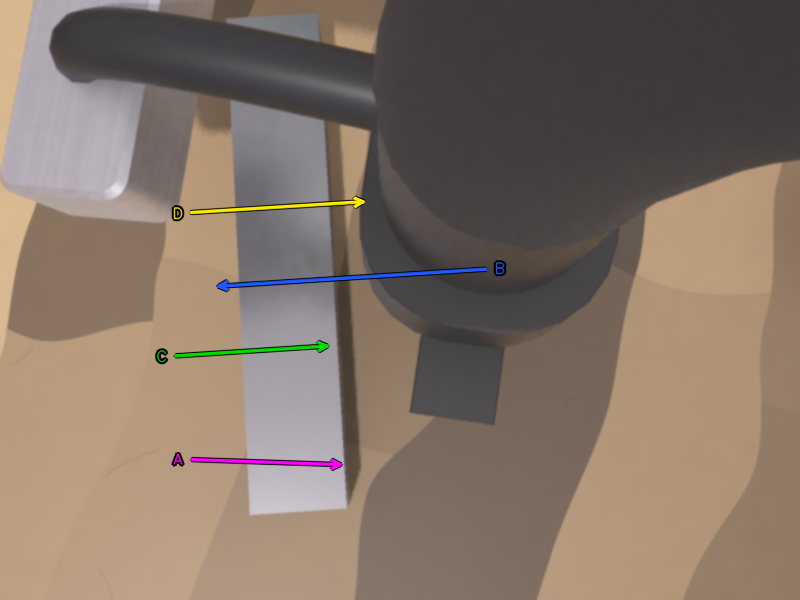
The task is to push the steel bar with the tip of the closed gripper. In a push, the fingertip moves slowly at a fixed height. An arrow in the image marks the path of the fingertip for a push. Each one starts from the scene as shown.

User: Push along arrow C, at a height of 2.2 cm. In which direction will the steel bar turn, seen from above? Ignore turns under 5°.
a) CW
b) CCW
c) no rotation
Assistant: b

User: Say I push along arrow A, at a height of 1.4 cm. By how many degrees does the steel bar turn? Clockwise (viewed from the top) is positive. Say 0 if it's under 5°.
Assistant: -24

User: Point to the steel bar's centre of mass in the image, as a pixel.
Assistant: [288, 263]
